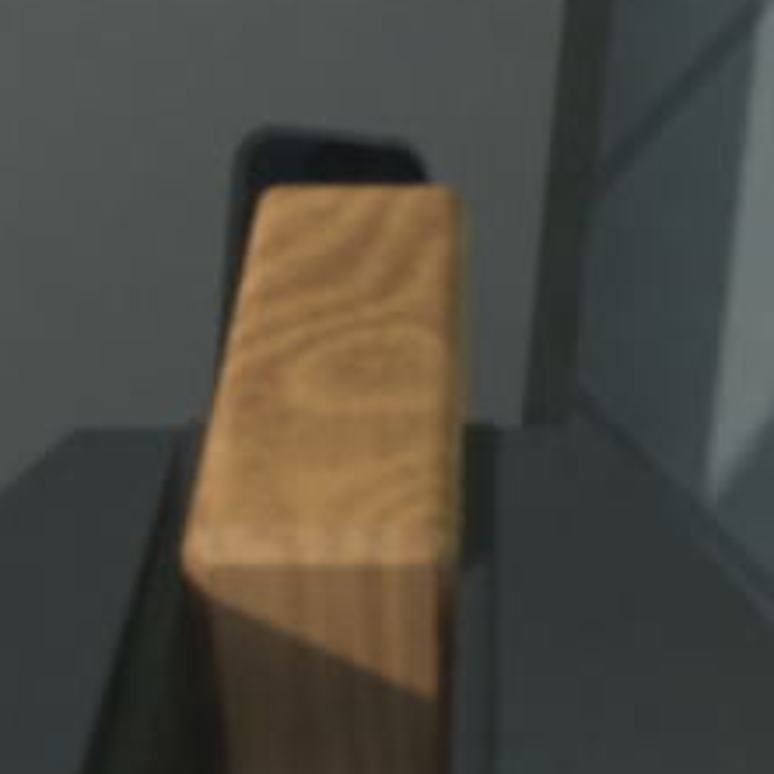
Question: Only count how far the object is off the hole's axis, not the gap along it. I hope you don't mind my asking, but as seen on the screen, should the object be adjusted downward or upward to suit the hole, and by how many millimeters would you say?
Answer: Upward, 2.7 mm
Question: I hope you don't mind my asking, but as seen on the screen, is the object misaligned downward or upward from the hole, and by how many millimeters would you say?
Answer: Downward, 2.7 mm
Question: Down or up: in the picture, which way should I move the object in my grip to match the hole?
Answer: up
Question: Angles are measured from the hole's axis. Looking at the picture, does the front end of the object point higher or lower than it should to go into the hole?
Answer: higher
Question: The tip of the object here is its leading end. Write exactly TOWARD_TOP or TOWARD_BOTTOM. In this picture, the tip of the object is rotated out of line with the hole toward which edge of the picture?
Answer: TOWARD_TOP
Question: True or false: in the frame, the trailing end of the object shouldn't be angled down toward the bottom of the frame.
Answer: True
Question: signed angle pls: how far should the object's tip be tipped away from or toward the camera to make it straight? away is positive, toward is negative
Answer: -7.7°
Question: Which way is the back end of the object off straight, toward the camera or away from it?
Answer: Toward the camera, by 7.7°.
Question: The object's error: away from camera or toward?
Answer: Toward the camera.
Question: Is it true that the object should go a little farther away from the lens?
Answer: Yes
